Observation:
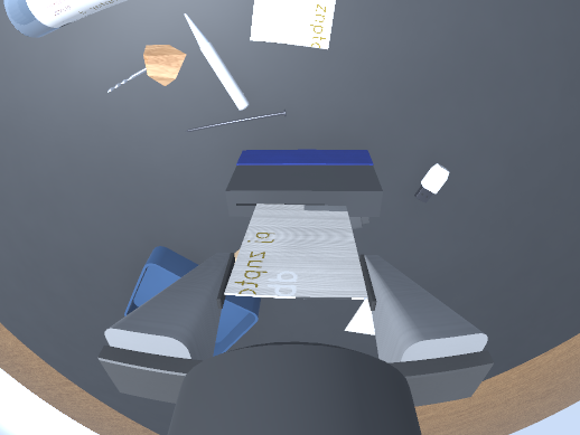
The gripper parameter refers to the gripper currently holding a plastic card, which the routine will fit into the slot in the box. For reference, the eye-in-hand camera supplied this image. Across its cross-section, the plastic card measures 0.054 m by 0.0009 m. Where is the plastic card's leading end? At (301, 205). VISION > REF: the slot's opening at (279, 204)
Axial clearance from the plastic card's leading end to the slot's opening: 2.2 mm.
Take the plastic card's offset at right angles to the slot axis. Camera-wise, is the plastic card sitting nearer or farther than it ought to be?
nearer

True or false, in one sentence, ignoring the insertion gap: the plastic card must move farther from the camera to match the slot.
True, it must move farther from the camera.

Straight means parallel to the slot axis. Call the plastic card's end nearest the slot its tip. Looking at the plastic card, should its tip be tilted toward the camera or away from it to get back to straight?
toward

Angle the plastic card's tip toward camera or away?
toward

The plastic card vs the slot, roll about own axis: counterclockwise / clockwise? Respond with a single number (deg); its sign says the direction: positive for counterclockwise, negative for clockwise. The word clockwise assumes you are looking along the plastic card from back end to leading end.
-1.5

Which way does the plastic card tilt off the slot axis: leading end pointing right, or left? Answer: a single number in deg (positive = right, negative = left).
0.9

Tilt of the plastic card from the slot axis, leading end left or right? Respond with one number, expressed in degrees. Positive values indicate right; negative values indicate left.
0.9

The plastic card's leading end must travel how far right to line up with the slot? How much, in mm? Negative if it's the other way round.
-13.0

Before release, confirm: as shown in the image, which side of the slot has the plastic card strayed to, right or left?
Right

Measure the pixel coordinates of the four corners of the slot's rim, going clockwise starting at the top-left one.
(237, 203), (323, 203), (323, 206), (237, 205)

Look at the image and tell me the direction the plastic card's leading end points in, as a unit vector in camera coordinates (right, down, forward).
[0.03, -0.38, 0.92]

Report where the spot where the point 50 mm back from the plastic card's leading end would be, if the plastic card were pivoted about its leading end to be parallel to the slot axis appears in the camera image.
(298, 261)
